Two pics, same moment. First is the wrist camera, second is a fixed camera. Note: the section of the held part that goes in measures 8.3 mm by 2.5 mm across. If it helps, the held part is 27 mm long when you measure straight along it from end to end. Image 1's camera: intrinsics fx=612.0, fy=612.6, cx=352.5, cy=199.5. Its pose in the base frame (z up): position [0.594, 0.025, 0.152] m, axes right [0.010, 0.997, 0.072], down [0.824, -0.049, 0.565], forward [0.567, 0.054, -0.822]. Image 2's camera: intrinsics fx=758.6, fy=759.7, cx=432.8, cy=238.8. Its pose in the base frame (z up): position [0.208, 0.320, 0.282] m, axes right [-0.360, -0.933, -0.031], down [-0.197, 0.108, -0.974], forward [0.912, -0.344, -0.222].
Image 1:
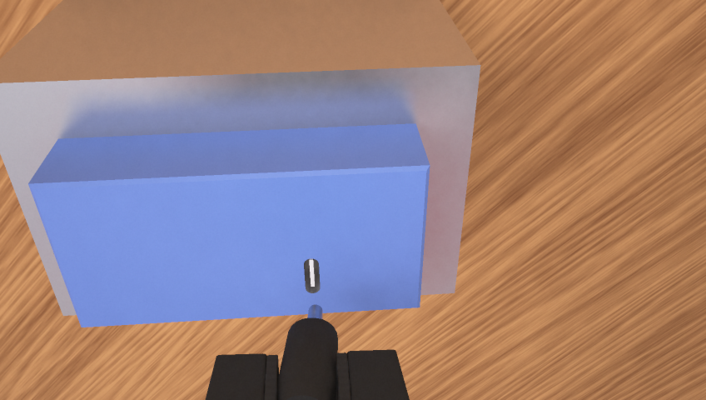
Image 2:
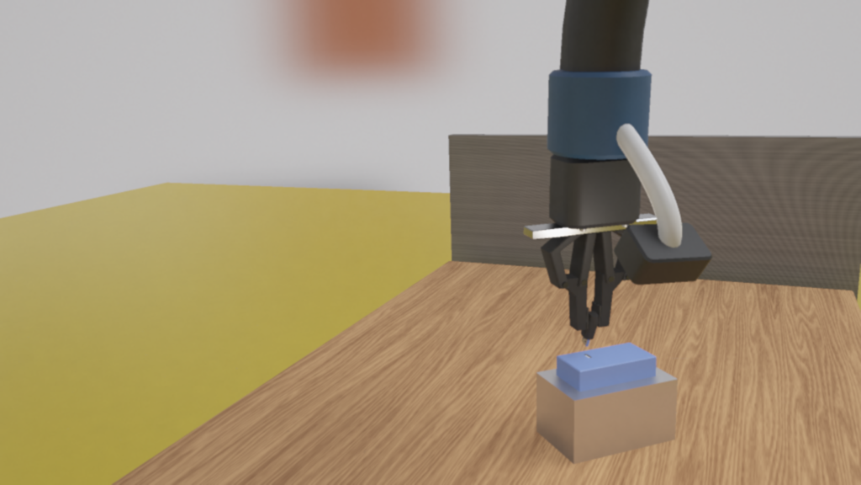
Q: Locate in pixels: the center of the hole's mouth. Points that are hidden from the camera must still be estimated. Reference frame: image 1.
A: x=312, y=276

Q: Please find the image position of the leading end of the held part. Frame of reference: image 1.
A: x=315, y=324

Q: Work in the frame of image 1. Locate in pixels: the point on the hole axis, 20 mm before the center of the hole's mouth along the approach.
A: x=314, y=359

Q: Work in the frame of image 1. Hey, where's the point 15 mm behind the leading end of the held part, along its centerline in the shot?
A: x=309, y=371

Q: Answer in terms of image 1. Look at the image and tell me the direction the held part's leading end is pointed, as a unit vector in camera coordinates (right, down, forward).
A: [0.01, -0.29, 0.96]

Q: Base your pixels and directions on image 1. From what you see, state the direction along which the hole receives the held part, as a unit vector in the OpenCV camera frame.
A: [-0.07, -0.57, 0.82]

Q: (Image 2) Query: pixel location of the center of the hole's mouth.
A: x=587, y=355

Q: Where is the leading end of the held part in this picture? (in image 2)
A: x=584, y=343

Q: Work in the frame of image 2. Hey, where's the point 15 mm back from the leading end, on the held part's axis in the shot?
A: x=589, y=327

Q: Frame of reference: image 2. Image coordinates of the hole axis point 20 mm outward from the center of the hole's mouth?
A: x=588, y=330

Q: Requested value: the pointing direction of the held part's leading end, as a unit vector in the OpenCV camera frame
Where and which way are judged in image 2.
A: [-0.15, 0.87, 0.46]

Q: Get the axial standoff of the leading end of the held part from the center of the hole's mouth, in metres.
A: 0.009 m

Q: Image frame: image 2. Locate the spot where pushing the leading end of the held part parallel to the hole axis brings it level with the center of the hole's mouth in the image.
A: x=584, y=354

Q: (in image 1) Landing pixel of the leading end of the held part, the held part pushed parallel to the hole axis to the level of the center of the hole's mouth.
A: x=314, y=292

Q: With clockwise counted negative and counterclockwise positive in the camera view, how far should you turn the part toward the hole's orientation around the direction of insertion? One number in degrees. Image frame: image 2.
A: +3°

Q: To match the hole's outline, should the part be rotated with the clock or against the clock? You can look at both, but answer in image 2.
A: against

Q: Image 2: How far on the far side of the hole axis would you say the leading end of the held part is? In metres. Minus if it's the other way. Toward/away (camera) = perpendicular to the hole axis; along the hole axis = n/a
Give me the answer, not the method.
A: 0.003

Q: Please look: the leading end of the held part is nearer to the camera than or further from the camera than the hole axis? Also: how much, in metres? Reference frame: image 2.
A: Further, 0.003 m

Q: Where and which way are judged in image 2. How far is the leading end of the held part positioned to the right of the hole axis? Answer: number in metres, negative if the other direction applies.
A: -0.002

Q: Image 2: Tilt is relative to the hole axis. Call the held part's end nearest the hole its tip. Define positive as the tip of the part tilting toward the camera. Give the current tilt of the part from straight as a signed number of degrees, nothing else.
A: -13

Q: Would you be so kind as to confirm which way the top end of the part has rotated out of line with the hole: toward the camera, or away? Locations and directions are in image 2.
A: Toward

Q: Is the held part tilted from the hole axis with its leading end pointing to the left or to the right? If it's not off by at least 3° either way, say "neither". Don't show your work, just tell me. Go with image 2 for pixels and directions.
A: Left

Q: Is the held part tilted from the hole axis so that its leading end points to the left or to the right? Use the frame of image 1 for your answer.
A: Right

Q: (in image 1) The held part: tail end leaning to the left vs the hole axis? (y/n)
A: Yes
